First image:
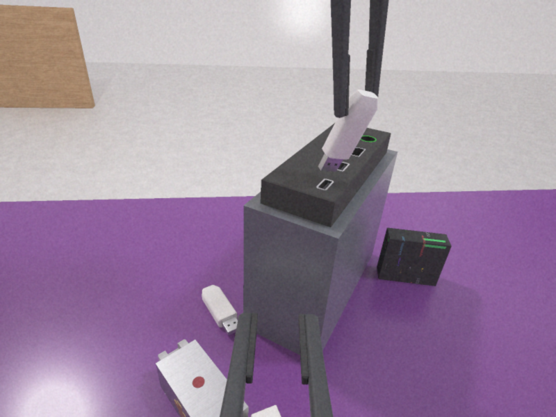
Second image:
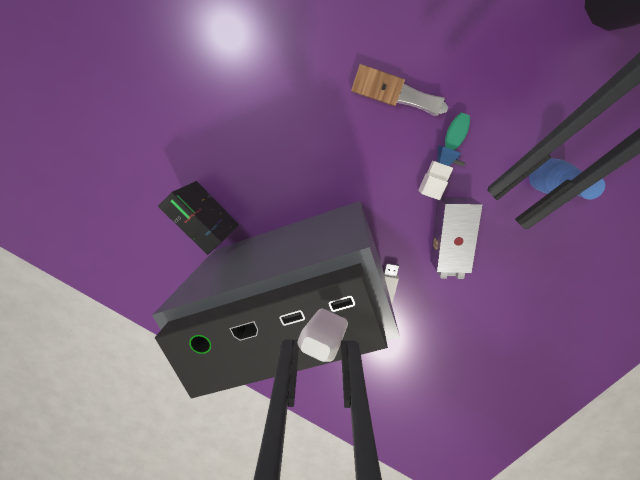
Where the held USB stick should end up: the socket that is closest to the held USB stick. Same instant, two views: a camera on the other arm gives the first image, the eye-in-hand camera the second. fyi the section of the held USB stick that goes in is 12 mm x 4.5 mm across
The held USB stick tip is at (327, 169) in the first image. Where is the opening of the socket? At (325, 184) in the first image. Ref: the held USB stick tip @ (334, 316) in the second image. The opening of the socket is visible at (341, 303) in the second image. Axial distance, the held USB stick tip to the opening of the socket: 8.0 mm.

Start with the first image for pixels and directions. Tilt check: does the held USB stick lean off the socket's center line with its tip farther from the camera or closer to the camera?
Farther
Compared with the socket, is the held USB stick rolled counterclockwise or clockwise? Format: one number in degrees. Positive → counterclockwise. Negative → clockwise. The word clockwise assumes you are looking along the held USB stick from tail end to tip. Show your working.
Across its tip, its midline runs from (319, 168) to (334, 169)
Matched to the socket, that would run from (323, 172) to (330, 165)
So it's rolled about 40° clockwise
So: -40
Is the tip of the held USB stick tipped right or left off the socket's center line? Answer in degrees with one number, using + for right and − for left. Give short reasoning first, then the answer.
Tip at (327, 169)
50 mm back along its center line: (365, 98)
If it were straight, that would be at (338, 88)
The difference has a component of 28.3 px right
At about 1.84 px/mm, that's 28.3 / 1.84 = 15.4 mm
Its tail end leans asin(15.4 / 50) = 18° that way, so its tip points left
So: -18
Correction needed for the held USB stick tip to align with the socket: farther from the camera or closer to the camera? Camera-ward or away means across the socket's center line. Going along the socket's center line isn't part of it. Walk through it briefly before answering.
The first image: tip at (327, 169), socket at (325, 184)
The second image: tip at (334, 316), socket at (341, 303)
Let g be the gap along the axis, d the offset away from the first image's camera, and s the offset to the right in the first image
s ≈ -0.1 mm
In the first image it looks 9.6 mm out along the axis: 0.88 g + 0.47 d = 9.6
In the second image it looks -4.2 mm across the axis (right is positive): -0.79 d - 0.61 s = -4.2
Solving: g = 8.0 mm, d = 5.4 mm
So: Closer
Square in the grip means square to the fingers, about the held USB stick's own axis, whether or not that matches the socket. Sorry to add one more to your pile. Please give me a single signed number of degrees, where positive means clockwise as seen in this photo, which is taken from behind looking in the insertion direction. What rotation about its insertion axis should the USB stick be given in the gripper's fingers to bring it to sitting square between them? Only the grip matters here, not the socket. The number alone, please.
-21
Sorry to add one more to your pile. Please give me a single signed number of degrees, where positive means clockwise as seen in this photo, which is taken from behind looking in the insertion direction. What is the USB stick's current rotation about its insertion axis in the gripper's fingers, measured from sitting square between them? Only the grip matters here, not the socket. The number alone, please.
21
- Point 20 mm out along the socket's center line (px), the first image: (329, 155)
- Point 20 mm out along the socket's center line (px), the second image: (341, 323)
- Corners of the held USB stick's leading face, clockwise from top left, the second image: (325, 308), (345, 317), (342, 324), (322, 315)
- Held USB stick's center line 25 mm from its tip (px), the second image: (326, 329)
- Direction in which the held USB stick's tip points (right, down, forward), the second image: [0.18, -0.04, 0.98]
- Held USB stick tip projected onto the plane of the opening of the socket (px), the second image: (334, 308)
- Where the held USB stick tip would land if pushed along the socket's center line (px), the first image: (325, 180)
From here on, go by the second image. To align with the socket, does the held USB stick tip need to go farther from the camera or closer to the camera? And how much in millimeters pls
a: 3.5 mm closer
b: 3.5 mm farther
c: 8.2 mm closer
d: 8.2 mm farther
a
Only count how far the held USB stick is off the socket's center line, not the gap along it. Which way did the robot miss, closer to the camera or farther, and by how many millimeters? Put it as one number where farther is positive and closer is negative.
+3.5 mm
